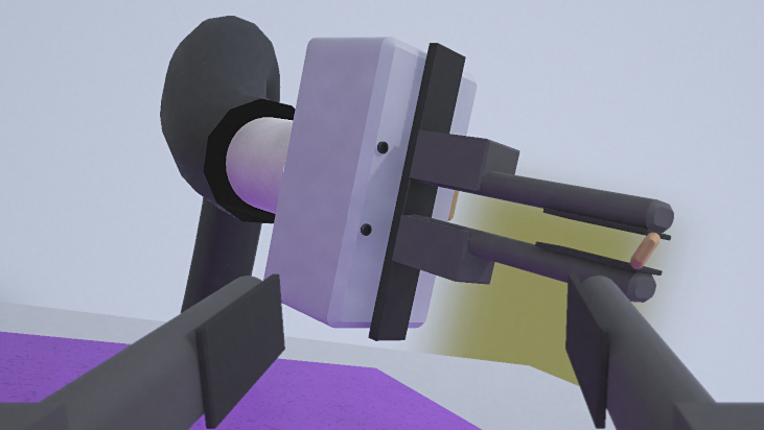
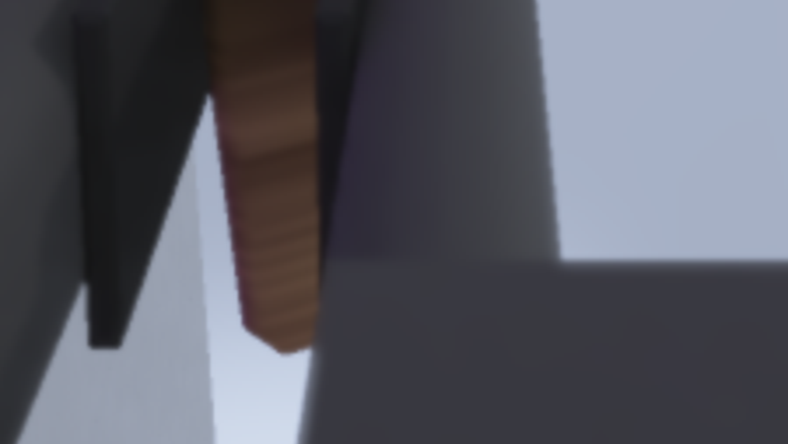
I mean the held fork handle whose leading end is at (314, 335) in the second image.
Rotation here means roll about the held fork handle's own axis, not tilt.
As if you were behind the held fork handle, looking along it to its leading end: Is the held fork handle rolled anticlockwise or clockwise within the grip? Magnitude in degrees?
20 degrees anticlockwise
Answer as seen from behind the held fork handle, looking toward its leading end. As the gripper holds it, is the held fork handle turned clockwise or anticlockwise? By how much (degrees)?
20 degrees anticlockwise
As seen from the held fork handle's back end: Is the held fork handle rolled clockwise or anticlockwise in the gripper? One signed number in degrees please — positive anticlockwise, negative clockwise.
20
